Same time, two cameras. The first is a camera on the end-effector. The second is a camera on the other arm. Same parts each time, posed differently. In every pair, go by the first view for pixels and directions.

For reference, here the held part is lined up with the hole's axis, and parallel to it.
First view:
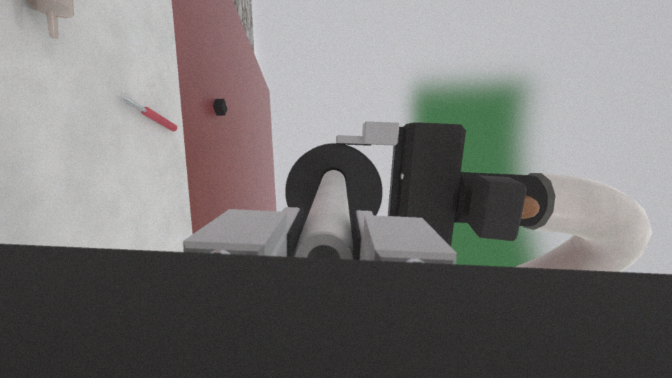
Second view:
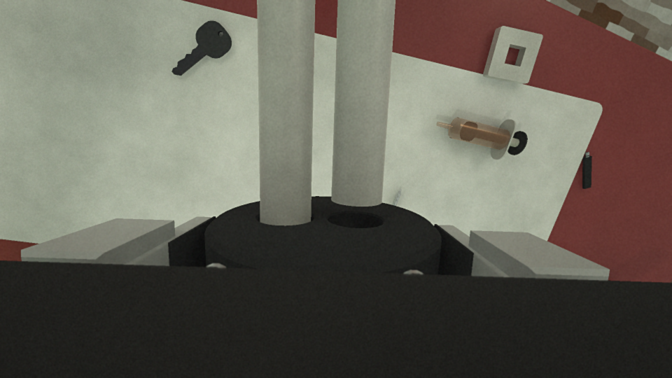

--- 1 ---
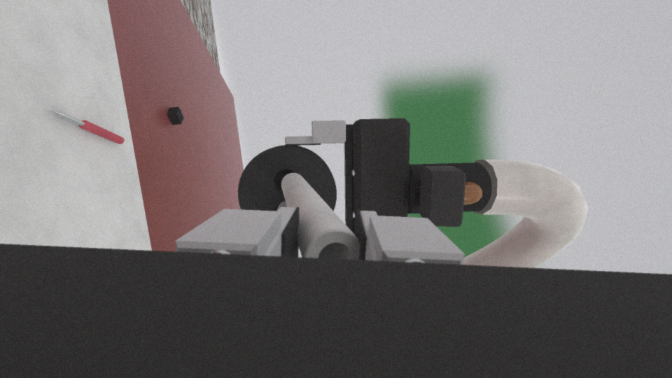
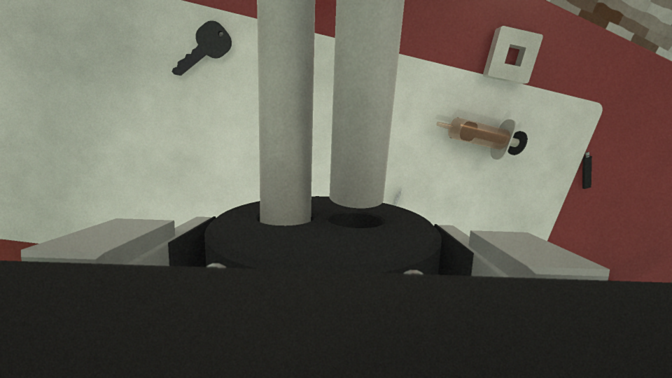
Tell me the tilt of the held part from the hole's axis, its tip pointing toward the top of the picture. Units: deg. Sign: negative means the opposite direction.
-1
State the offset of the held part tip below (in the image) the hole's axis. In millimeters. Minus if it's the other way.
0.5
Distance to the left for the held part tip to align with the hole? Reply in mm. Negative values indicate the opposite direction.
6.0
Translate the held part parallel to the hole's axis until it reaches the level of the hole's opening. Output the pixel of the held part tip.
(294, 182)

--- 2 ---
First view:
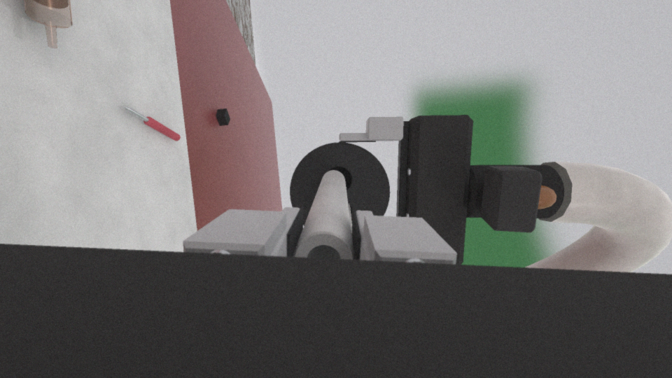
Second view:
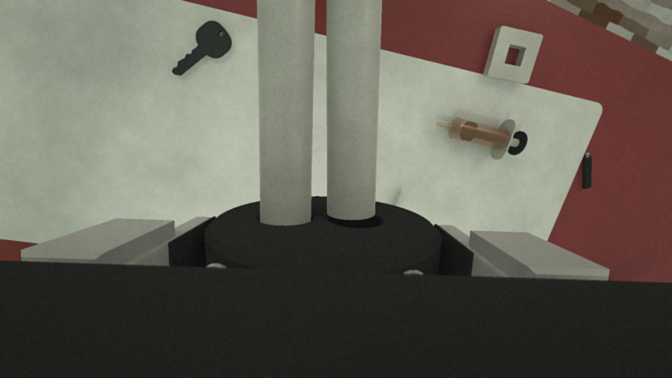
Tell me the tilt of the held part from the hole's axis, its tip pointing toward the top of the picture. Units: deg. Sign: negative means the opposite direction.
2
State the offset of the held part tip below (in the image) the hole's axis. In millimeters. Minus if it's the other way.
1.6
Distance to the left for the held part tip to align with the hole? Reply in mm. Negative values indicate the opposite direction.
-4.1
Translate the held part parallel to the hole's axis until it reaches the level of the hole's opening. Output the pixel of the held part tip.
(333, 181)

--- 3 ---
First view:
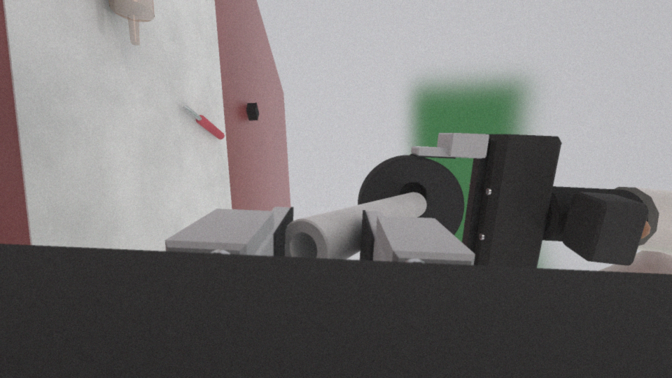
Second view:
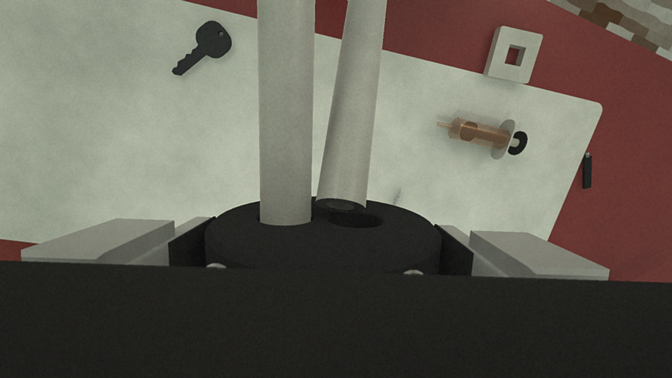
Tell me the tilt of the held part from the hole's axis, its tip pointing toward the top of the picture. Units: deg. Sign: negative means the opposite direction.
-7
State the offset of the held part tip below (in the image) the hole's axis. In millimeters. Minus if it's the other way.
5.6
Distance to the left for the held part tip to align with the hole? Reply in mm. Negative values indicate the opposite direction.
-0.2
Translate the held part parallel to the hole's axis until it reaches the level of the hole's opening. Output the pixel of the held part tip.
(412, 203)

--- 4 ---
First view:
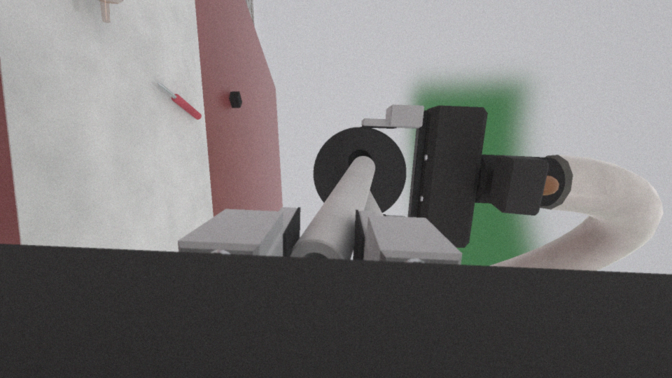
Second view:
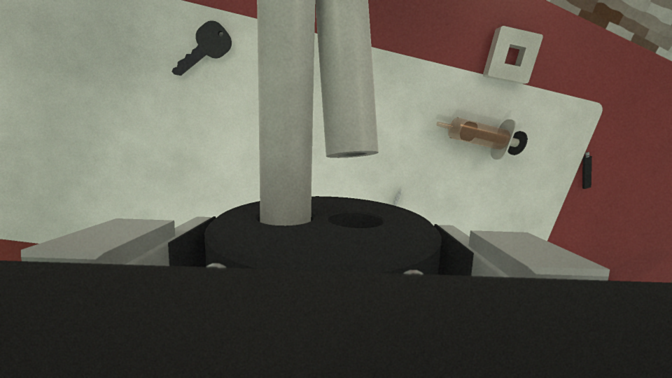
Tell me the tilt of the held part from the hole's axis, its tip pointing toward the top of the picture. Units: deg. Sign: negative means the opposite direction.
6
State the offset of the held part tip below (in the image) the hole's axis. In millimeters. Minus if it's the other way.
2.3
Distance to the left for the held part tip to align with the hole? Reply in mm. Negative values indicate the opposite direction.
0.7
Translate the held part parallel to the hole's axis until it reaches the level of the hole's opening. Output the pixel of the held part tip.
(360, 164)
